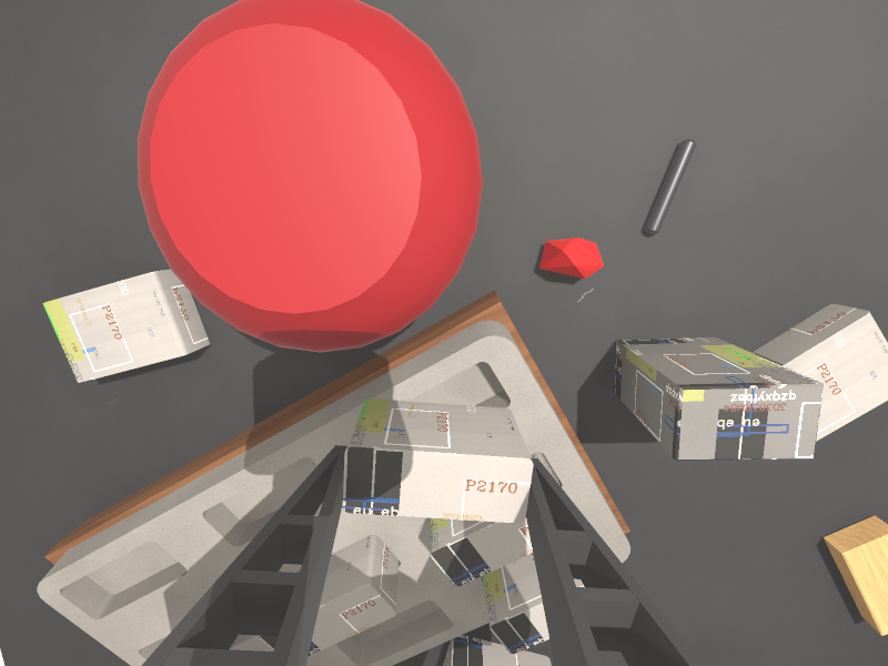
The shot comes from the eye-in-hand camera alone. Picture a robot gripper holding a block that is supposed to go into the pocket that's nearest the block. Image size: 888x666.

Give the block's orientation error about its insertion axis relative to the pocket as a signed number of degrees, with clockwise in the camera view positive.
35°
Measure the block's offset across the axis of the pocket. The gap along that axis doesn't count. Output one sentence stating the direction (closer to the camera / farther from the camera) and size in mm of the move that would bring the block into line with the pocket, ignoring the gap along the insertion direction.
Move it 1.0 mm farther from the camera.
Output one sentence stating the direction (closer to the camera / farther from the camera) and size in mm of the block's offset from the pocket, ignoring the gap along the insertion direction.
The block is 1.0 mm closer to the camera.
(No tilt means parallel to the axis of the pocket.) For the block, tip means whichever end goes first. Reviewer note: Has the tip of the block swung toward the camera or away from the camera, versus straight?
The tip has swung 9° away from the camera.
